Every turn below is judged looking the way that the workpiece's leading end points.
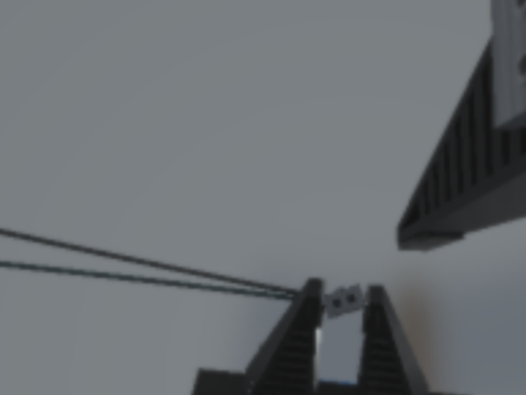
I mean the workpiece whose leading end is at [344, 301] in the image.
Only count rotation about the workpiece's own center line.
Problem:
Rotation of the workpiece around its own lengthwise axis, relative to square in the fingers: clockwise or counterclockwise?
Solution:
clockwise
